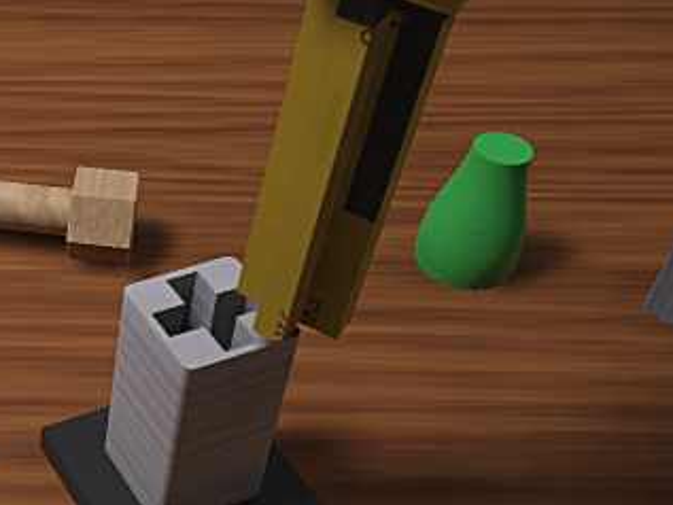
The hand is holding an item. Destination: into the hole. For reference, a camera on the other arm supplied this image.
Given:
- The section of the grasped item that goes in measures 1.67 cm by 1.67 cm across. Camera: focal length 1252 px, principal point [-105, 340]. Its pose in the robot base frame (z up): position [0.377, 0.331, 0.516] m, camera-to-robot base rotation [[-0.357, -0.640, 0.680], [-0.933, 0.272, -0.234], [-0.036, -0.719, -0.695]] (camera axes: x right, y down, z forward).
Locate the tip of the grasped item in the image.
[290, 310]
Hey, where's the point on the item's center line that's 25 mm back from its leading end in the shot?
[328, 184]
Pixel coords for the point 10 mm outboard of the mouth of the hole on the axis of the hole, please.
[219, 261]
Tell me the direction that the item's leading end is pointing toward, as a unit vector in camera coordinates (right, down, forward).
[0.02, 0.69, 0.72]
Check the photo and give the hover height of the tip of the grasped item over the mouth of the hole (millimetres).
2
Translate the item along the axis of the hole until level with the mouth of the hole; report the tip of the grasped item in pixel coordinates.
[289, 317]
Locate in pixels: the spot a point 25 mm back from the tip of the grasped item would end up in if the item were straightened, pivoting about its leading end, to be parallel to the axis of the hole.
[323, 179]
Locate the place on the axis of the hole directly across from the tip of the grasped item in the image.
[212, 302]
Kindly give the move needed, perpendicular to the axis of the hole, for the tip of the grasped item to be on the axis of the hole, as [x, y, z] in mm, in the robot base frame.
[6.3, 10.1, 0.0]
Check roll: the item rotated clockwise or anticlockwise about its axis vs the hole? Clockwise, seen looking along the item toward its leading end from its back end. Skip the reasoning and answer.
anticlockwise
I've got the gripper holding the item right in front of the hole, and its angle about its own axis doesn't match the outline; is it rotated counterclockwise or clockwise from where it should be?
It's rotated 29° counterclockwise from where it should be.
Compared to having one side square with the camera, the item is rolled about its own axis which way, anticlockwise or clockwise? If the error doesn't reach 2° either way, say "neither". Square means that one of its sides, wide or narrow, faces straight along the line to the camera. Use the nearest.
clockwise
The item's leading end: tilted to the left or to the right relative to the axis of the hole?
left
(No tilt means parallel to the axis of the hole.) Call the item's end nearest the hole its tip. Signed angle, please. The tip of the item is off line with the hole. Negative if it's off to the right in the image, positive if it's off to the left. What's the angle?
2°
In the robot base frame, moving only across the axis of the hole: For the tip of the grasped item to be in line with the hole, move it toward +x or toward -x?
+x
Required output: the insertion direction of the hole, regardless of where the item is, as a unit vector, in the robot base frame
[0.00, 0.00, -1.00]
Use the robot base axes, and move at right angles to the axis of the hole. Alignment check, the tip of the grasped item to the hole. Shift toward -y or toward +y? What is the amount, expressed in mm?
10 mm +y
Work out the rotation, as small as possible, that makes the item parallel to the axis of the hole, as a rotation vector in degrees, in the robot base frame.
[0, 3, 0]
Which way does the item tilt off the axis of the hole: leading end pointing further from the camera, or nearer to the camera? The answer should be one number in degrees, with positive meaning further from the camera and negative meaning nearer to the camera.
2
